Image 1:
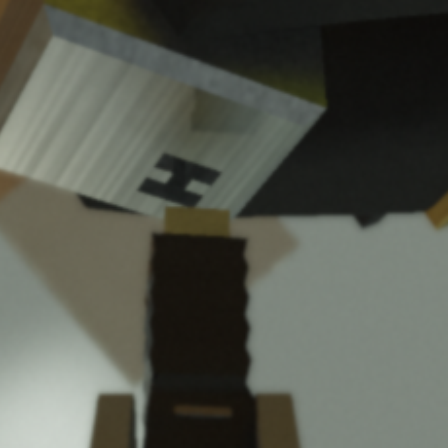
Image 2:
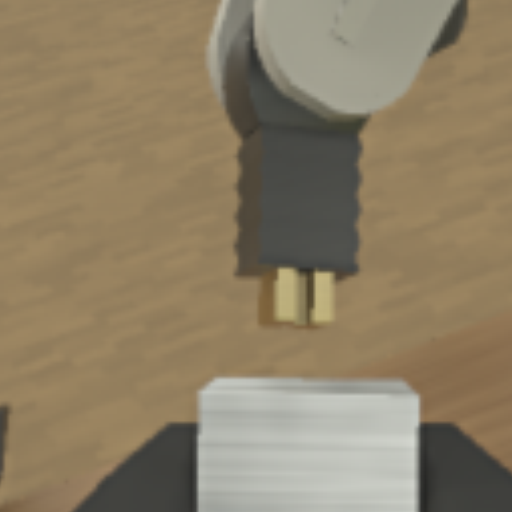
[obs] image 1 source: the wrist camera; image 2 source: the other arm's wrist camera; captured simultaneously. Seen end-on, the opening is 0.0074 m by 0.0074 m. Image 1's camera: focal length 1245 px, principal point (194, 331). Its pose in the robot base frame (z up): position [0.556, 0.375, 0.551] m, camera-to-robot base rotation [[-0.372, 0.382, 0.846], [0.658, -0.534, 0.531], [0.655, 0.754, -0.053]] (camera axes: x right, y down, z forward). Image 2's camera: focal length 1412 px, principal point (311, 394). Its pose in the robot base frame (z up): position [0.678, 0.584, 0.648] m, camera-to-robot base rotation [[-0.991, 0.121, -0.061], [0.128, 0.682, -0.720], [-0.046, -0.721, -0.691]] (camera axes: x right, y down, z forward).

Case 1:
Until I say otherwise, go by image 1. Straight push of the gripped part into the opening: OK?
Not yet. Turn the gripped part 21 degrees clockwise, as seen from its rear end. Shift the gripped part 1.8 mm to the left and 0.7 mm away from the viewer. Then push it straight in.
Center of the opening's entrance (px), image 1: (179, 181)
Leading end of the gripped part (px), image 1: (194, 226)
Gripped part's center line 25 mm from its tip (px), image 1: (194, 423)
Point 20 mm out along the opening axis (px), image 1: (177, 326)
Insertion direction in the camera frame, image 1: [0.00, -0.83, 0.55]
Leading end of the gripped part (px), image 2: (294, 325)
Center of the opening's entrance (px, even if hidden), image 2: (282, 384)
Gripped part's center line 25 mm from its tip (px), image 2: (299, 122)
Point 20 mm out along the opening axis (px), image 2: (286, 222)
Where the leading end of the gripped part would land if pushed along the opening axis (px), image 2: (293, 384)
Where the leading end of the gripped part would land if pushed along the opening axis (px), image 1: (194, 177)
